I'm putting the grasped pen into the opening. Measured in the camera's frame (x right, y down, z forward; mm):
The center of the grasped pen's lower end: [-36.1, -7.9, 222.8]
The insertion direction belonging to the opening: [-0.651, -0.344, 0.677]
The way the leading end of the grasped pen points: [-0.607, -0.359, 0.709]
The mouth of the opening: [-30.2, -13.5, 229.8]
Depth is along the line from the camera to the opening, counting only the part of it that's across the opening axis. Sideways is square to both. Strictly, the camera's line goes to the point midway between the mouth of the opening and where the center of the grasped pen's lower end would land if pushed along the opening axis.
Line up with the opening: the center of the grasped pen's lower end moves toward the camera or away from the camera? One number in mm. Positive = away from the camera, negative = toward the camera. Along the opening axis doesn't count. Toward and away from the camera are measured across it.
6.5

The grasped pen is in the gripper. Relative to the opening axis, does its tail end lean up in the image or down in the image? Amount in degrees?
2° down

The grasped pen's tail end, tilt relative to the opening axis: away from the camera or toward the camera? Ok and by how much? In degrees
3° toward

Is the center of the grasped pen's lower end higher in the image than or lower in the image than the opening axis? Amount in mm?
7.9 mm lower
